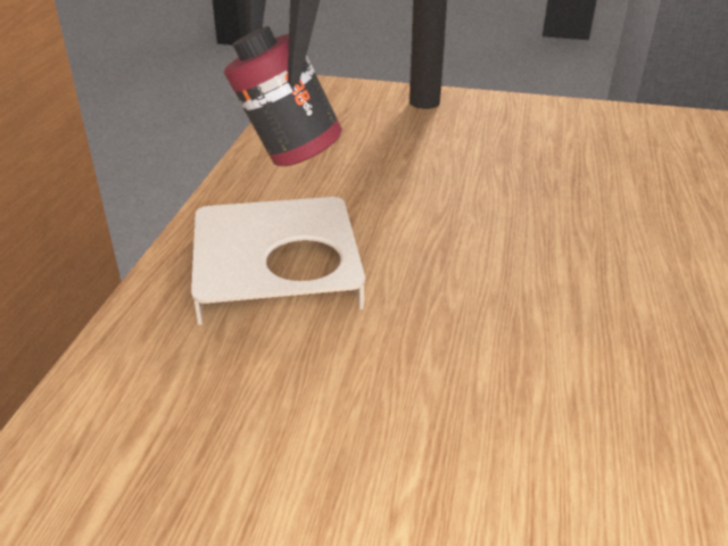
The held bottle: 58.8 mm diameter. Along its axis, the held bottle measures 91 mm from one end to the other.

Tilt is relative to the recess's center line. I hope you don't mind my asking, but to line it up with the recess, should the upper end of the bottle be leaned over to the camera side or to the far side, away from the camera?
Camera side
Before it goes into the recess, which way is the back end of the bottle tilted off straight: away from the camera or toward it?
The back end is tilted 9° away from the camera.
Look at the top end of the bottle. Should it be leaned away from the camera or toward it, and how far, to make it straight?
Toward the camera, 9 degrees
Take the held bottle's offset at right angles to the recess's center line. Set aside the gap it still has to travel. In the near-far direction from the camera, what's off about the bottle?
It's too far from the camera.
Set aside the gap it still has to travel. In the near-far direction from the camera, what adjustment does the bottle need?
Move it nearer the camera.
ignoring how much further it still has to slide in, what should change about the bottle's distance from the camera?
make it closer
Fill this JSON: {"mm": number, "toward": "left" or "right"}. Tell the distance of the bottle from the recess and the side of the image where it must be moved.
{"mm": 8.1, "toward": "left"}
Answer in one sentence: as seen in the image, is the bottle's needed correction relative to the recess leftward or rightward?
Its needed correction is leftward.
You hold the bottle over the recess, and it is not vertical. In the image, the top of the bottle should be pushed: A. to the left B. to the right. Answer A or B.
B
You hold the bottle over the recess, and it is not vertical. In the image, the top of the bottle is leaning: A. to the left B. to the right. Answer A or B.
A
